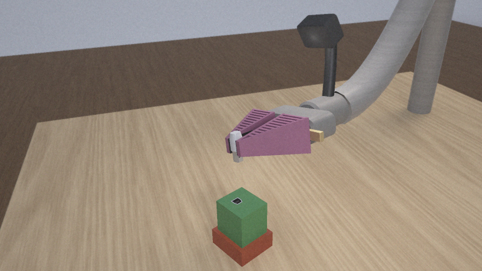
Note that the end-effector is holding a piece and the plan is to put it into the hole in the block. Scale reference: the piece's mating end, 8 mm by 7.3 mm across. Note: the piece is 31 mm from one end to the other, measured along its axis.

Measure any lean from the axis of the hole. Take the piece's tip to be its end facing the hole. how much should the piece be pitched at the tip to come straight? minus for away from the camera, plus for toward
-10°
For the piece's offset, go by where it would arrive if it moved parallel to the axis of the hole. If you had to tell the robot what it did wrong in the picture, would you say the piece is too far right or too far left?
I'd say it's too far right.
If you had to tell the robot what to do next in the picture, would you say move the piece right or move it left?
I'd say move it left.
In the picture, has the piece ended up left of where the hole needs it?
No
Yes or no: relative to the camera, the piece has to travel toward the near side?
No
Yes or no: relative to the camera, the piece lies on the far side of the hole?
No
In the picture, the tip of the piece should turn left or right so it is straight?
left
